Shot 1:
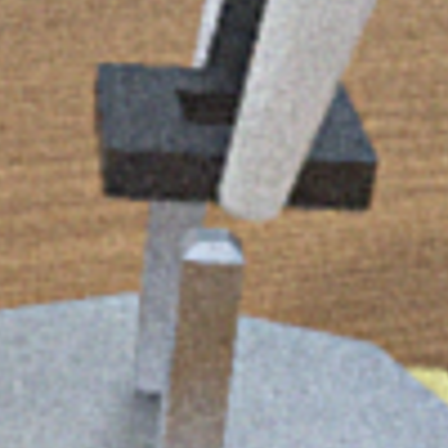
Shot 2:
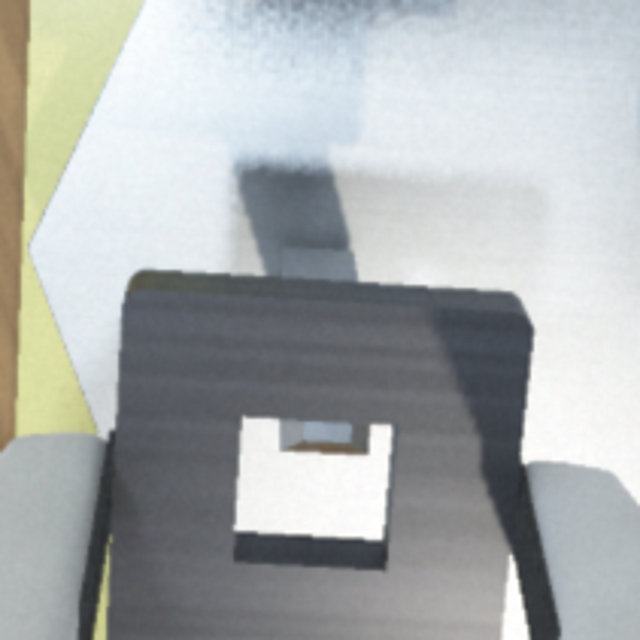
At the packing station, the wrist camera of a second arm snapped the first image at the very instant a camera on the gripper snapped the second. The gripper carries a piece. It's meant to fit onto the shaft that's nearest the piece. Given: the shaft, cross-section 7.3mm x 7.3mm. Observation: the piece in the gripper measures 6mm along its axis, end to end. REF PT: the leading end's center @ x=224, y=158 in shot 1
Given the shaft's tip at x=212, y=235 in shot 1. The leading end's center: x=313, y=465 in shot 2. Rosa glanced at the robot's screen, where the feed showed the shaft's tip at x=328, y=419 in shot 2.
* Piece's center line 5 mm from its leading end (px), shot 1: x=229, y=116
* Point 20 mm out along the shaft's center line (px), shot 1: x=231, y=69
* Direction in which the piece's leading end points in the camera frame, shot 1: [-0.05, 0.88, 0.48]
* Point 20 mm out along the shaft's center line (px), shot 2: x=338, y=517
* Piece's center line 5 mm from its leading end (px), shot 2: x=315, y=490
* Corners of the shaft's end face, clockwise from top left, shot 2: x=306, y=395, x=353, y=398, x=350, y=443, x=303, y=440
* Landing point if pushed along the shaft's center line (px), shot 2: x=310, y=419
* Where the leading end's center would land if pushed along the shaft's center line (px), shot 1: x=214, y=240
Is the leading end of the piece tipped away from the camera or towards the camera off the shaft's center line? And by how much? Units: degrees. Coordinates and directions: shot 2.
0°
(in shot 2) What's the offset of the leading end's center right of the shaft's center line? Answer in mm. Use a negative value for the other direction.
-1
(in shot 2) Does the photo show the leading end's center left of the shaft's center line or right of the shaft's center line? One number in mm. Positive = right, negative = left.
-1
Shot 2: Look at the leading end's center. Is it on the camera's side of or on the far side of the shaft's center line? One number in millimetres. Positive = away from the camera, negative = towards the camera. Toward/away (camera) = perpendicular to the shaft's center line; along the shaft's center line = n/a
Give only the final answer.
0
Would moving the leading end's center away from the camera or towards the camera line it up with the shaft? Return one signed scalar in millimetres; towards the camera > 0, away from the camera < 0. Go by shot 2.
0
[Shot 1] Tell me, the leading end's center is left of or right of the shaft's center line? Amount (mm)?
0 mm
